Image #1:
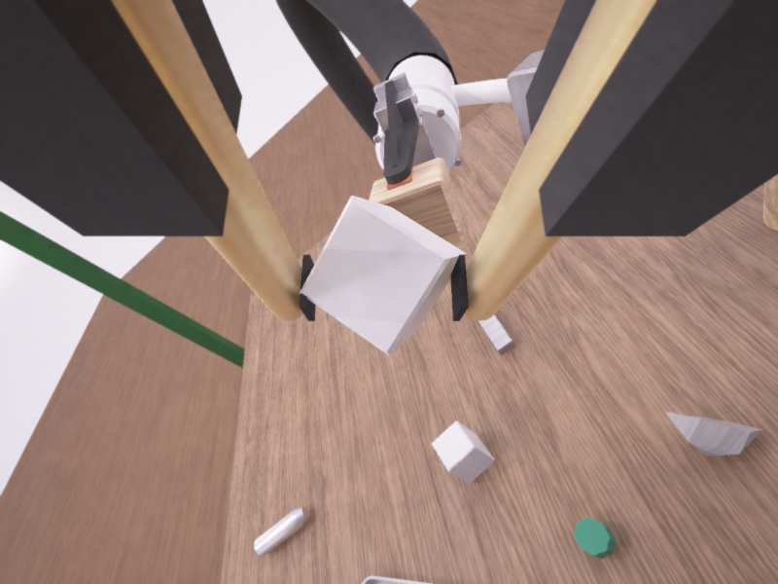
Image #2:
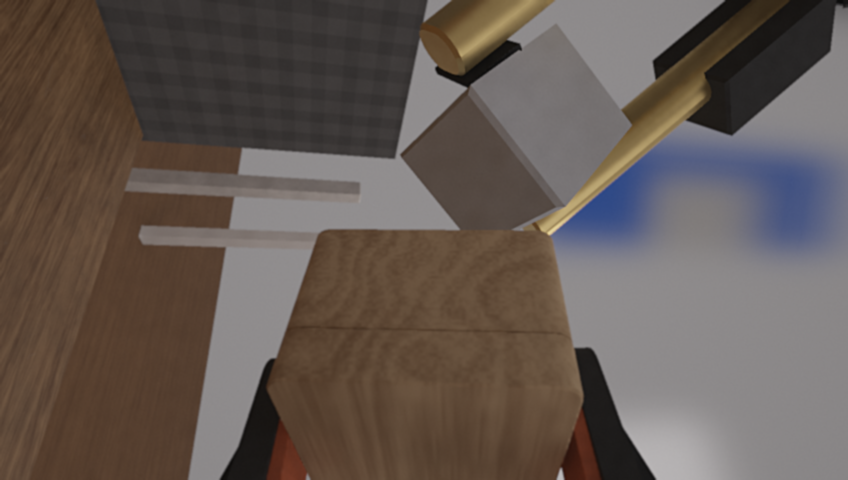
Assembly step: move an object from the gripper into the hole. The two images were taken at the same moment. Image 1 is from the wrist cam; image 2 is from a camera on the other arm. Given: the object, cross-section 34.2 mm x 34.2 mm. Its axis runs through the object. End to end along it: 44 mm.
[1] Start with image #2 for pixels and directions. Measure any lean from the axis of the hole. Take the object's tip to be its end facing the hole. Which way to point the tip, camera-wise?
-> Toward the camera.
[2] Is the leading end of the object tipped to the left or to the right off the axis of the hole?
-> Left
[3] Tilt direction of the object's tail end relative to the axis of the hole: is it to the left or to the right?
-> Right
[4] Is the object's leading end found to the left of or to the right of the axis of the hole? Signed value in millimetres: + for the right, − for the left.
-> 7
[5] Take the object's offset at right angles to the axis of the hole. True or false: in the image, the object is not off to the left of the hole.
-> True
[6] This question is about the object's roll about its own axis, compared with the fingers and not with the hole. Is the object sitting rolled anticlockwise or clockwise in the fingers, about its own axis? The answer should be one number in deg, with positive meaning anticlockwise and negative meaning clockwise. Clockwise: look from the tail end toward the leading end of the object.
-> -31
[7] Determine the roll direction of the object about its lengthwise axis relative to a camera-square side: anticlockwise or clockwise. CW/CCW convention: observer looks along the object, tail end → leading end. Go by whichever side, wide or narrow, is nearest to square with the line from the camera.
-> Anticlockwise
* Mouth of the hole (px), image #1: (417, 228)
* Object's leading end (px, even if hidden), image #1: (405, 267)
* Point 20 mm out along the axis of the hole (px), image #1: (415, 251)
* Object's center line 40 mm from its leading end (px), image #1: (374, 275)
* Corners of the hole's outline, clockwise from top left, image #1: (369, 209), (440, 184), (463, 247), (397, 266)
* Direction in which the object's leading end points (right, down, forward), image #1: [0.29, -0.12, 0.95]
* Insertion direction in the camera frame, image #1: [0.11, -0.63, 0.77]
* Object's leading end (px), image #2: (471, 180)
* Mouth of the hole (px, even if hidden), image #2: (435, 308)
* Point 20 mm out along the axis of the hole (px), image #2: (440, 237)
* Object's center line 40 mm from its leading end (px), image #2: (545, 112)
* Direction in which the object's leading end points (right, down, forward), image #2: [-0.59, 0.57, -0.57]
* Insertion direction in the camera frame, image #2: [-0.06, 0.67, -0.74]
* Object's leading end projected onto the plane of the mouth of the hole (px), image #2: (473, 310)
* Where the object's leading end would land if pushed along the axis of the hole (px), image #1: (411, 216)
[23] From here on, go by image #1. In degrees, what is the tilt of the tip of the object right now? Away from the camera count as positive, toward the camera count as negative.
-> +31°
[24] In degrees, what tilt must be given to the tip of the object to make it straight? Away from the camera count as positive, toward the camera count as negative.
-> -31°
